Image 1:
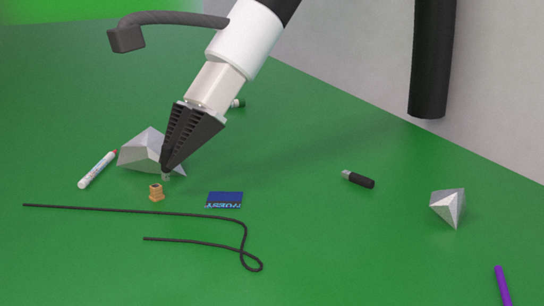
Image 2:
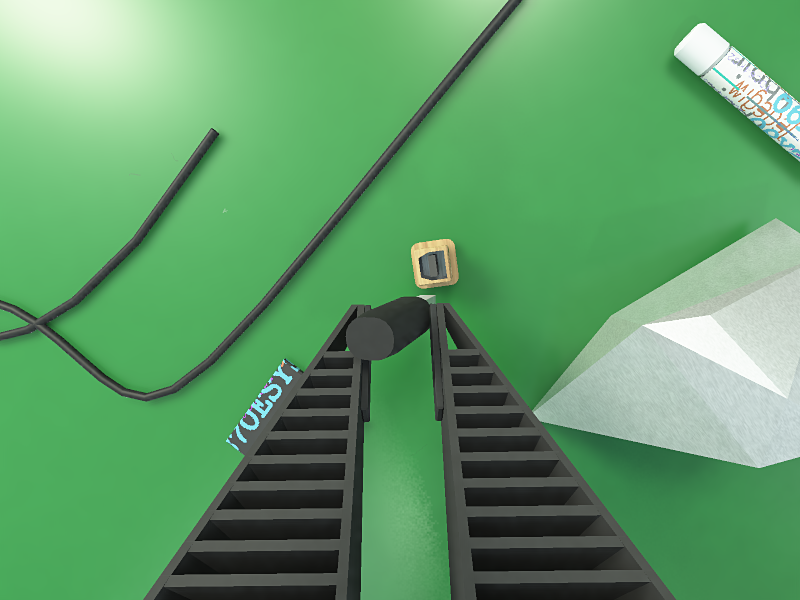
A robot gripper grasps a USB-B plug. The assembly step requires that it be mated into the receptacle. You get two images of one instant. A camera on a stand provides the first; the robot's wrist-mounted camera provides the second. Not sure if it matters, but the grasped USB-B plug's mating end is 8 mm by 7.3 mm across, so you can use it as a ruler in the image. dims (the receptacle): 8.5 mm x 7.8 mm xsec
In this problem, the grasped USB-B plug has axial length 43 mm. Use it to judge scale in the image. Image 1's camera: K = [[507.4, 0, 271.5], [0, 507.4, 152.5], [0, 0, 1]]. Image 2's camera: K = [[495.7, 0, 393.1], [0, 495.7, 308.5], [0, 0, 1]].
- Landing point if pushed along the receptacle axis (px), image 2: (425, 305)
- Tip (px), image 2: (423, 308)
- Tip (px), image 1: (166, 179)
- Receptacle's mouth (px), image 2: (432, 266)
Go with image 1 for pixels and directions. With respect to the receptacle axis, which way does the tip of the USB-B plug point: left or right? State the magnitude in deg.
5° left
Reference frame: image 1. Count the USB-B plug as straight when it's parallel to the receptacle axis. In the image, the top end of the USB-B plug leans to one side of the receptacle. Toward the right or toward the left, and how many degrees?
Toward the right, 5°
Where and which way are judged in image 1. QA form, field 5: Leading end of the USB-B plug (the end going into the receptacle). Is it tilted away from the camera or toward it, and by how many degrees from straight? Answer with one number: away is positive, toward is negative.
10°
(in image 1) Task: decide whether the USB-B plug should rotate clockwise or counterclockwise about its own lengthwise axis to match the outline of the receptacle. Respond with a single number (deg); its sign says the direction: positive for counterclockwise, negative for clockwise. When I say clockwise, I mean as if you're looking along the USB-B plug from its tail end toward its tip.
7
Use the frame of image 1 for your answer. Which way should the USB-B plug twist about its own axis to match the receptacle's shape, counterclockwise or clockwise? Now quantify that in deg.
7° counterclockwise
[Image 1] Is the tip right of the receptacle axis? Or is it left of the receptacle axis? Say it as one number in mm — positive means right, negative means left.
12
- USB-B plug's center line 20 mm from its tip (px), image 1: (166, 164)
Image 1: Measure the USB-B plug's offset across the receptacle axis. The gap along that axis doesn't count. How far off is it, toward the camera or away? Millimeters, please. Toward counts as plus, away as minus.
-2 mm
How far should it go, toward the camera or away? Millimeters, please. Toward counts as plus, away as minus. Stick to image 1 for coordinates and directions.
+2 mm
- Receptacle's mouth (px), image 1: (155, 185)
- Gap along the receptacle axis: 6 mm
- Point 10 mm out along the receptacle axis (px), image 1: (154, 177)
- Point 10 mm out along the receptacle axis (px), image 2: (430, 268)
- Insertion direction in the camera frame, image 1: [0.01, 0.92, 0.40]
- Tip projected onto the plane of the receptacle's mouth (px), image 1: (166, 183)
